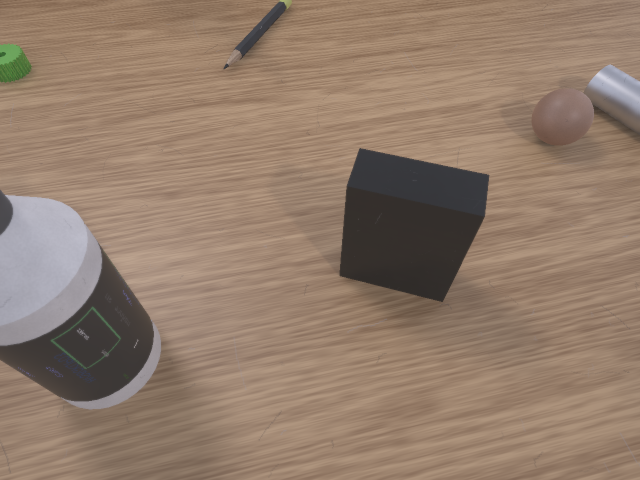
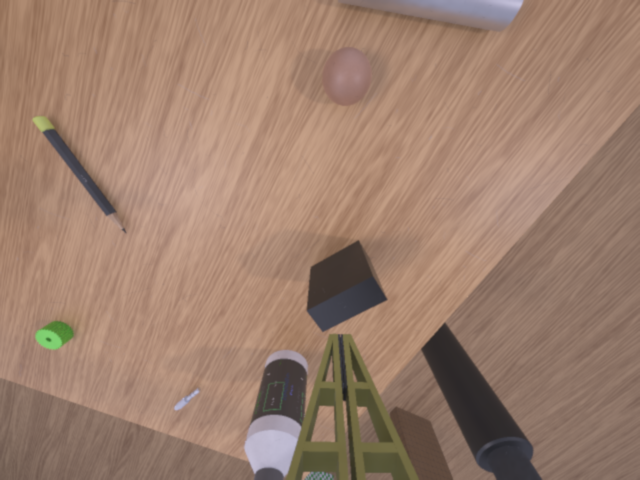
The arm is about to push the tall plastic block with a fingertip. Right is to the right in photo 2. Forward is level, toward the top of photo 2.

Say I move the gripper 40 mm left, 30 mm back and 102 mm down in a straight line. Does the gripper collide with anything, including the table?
No
